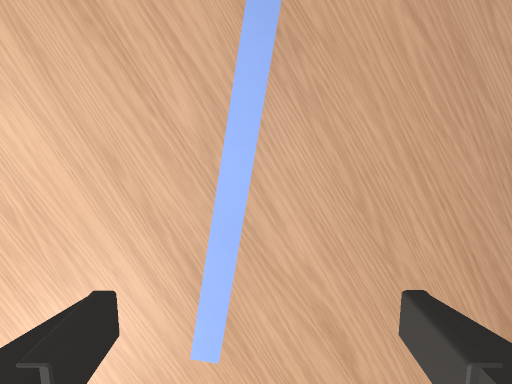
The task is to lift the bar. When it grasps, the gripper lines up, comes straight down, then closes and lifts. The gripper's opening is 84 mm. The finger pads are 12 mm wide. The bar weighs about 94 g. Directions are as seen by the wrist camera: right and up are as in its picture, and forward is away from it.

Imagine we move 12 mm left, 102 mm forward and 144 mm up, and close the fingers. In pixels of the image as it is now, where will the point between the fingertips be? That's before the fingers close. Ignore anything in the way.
(237, 12)

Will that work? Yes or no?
Yes

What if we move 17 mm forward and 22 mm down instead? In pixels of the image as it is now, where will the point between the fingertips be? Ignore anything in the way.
(258, 357)

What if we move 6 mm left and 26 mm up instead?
(237, 225)

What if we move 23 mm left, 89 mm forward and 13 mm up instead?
(215, 234)

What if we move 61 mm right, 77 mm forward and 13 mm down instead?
(374, 286)
